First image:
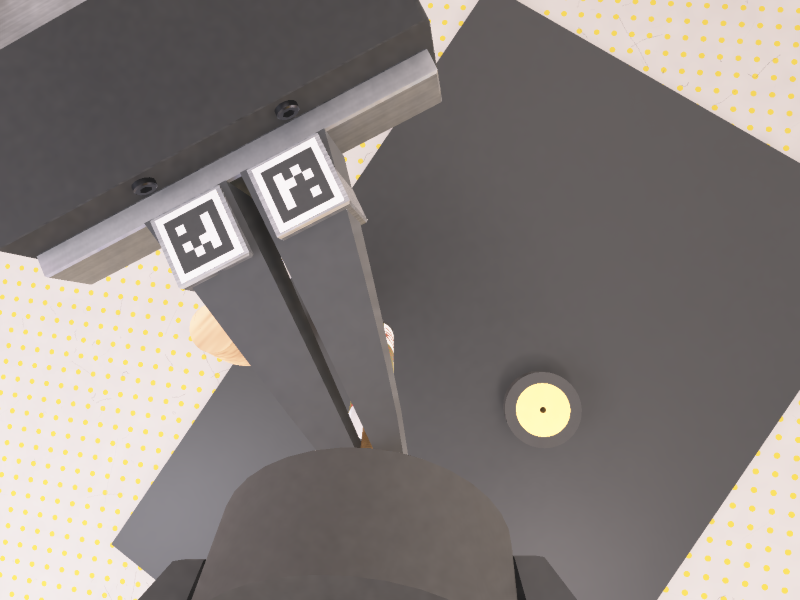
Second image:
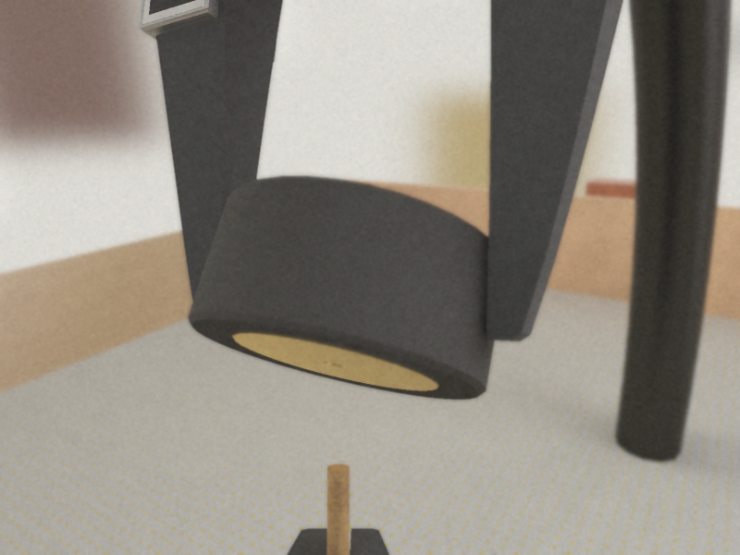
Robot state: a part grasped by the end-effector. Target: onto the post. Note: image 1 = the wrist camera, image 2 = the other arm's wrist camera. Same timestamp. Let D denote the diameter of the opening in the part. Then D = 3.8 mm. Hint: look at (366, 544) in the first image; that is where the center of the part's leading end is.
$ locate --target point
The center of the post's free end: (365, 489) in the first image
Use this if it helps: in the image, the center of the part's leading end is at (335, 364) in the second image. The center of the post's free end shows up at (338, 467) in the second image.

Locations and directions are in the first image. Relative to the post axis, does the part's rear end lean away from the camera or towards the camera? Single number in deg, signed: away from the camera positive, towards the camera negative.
20.8
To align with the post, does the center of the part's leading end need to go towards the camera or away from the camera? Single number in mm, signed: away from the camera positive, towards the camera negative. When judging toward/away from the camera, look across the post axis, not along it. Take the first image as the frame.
-0.6
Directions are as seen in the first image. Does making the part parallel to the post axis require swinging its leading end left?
yes
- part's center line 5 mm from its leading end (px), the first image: (362, 572)
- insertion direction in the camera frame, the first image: [-0.02, -0.23, 0.97]
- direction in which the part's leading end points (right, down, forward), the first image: [0.06, -0.55, 0.83]
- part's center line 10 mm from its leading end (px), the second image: (350, 304)
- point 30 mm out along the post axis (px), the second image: (338, 271)
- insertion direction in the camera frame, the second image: [0.00, 1.00, -0.01]
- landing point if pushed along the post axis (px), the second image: (335, 465)
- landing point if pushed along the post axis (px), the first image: (369, 492)
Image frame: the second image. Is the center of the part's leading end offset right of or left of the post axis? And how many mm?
0.4 mm left
